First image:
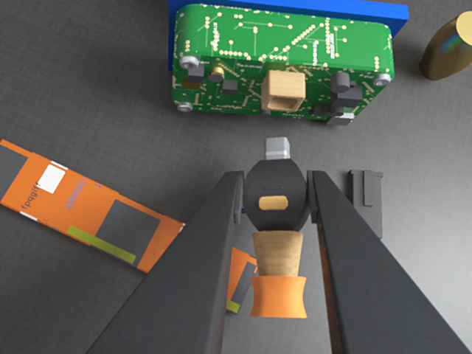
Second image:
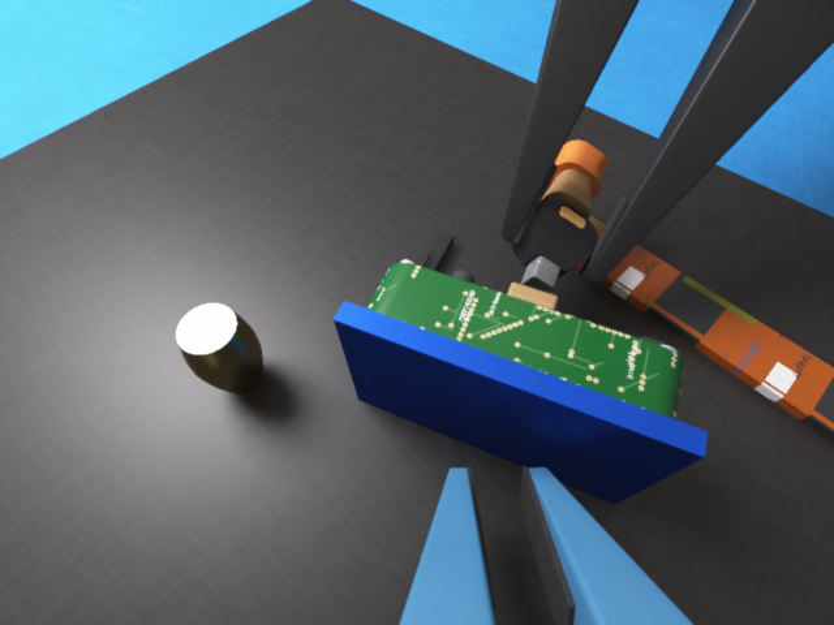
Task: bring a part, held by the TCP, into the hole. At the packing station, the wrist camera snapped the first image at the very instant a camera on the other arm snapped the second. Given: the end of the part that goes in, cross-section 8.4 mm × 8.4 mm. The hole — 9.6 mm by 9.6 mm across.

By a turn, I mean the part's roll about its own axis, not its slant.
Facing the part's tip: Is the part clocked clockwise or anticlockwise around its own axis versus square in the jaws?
clockwise
